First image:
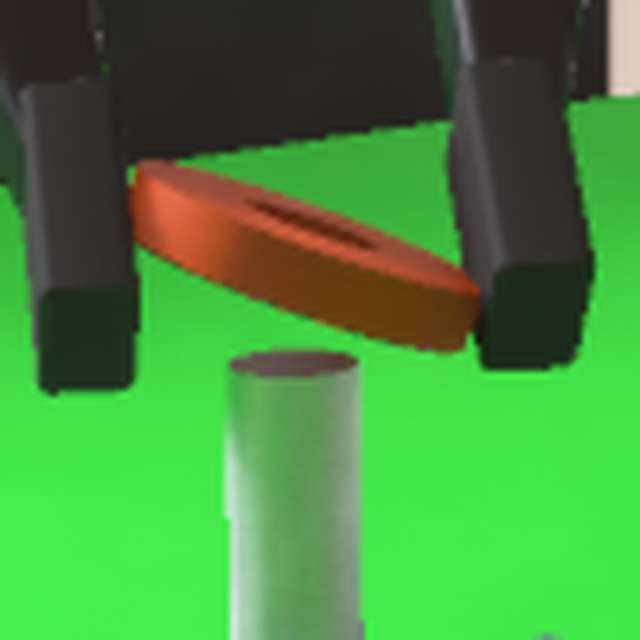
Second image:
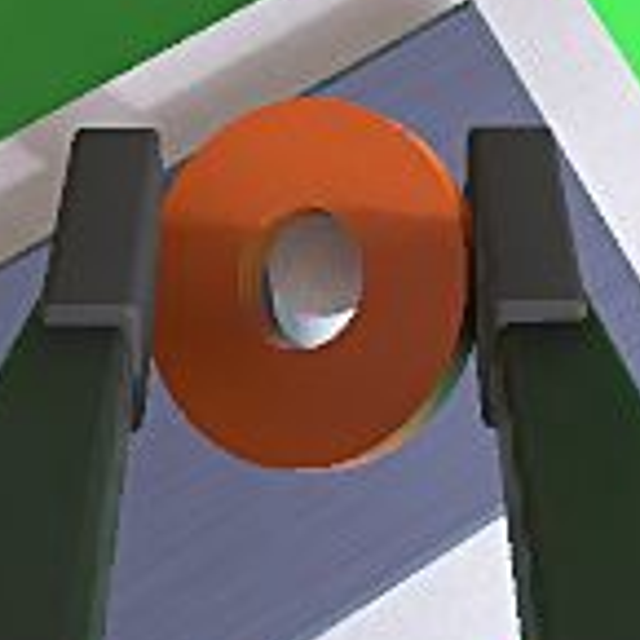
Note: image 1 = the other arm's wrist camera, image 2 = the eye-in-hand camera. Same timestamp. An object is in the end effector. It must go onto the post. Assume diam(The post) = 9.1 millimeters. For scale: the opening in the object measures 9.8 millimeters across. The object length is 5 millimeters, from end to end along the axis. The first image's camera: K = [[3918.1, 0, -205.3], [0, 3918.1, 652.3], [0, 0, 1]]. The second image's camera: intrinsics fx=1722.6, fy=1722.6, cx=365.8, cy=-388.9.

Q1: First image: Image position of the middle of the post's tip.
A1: [292, 362]

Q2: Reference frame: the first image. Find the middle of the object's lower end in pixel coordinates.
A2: [289, 287]

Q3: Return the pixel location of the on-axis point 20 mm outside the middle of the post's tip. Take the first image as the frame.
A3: [287, 69]

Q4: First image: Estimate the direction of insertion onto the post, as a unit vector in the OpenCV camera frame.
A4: [0.05, 0.96, 0.28]

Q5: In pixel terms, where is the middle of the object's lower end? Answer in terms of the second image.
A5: [322, 281]

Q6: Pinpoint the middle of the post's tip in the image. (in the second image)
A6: [324, 253]

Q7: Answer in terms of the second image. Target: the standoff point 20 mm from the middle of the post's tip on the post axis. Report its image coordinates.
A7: [326, 215]

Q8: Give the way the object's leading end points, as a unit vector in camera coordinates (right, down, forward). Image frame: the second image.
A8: [0.34, 0.42, 0.84]

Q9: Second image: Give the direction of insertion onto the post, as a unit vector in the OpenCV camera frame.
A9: [-0.03, 0.46, 0.89]

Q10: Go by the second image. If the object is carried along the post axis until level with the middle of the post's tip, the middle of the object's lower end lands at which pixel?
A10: [322, 288]

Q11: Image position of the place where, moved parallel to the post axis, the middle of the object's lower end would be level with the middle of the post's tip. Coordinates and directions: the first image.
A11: [290, 355]

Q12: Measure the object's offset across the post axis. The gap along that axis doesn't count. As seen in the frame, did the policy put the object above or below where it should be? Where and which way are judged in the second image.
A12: Below

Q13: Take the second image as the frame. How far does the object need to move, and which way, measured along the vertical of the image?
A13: 3 mm toward the top

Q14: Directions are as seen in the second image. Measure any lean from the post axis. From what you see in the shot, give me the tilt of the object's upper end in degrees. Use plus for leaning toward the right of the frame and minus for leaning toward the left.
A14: -22°

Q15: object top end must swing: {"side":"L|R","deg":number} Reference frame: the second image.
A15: {"side":"R","deg":22}

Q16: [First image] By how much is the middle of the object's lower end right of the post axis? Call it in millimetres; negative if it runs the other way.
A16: 0
